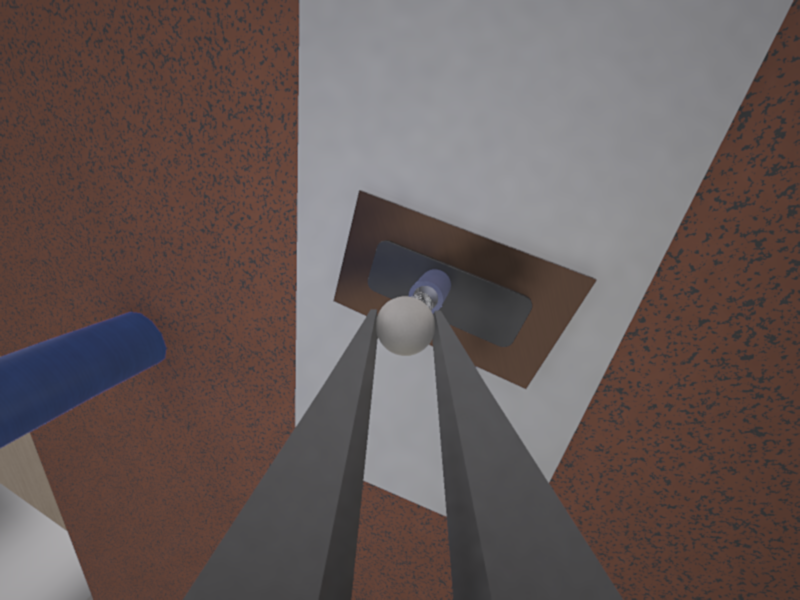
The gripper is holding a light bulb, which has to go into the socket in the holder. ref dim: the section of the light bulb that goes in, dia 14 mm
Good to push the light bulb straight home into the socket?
Yes. It's lined up and straight, so guide it straight in.

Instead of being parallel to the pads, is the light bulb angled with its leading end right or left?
right
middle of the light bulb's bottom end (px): (421, 303)
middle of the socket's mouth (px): (425, 298)
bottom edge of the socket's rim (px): (425, 310)
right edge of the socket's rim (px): (438, 299)
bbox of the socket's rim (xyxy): [413, 285, 438, 310]
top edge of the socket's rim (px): (425, 285)
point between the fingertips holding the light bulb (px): (405, 322)
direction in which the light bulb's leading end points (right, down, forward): [0.31, -0.34, 0.89]
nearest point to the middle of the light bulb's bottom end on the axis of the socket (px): (421, 303)
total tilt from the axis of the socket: 0.5°
